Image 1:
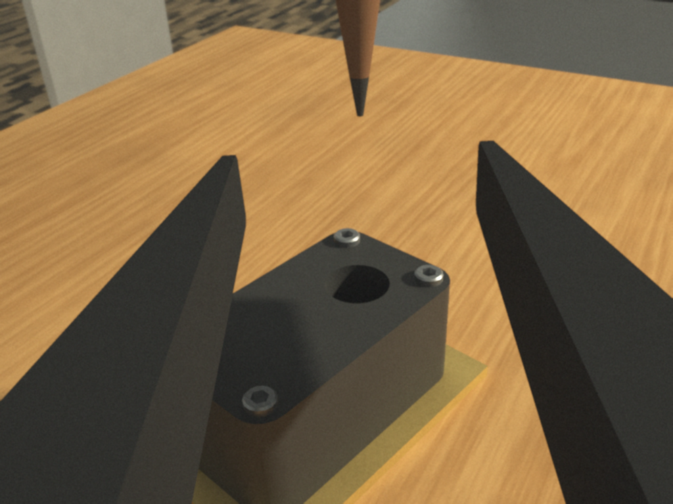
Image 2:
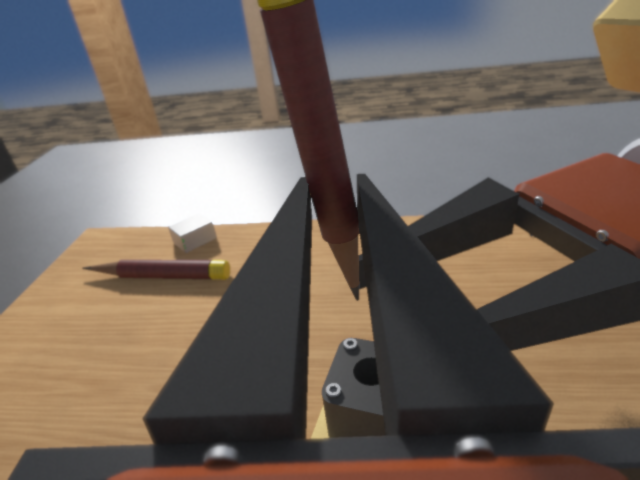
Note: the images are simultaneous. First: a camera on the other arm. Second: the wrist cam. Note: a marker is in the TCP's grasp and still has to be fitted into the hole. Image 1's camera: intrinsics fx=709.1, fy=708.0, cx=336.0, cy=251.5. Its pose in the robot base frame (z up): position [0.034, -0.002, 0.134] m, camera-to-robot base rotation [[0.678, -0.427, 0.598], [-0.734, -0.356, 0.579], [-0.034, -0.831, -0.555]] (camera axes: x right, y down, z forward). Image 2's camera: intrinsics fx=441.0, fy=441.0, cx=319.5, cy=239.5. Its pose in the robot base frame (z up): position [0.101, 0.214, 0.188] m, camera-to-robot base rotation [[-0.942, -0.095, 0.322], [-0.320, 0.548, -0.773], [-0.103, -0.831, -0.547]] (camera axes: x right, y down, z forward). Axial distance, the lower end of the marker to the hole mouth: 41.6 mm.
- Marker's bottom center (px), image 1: (360, 115)
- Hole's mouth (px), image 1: (357, 283)
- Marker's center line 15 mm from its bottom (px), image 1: (358, 42)
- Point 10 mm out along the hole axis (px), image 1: (356, 248)
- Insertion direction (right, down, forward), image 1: [0.03, 0.83, 0.55]
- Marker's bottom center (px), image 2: (357, 299)
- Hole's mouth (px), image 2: (370, 371)
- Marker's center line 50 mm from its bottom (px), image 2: (330, 189)
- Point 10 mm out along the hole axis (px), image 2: (369, 355)
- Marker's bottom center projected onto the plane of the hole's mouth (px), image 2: (362, 371)
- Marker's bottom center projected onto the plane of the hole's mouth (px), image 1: (362, 275)
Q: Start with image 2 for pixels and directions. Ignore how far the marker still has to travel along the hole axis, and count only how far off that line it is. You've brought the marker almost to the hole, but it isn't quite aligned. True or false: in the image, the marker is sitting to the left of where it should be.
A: True
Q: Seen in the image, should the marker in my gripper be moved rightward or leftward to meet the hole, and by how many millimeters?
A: Rightward, 3 mm
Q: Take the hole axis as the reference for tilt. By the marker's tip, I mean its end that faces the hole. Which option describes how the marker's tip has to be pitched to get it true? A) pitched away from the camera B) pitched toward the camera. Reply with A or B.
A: B
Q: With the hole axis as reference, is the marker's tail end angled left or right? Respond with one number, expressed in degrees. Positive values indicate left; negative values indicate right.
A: +7
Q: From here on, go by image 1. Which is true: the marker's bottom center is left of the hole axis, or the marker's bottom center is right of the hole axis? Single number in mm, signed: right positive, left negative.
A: +1
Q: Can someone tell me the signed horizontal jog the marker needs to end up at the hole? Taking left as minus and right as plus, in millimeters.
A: -1 mm
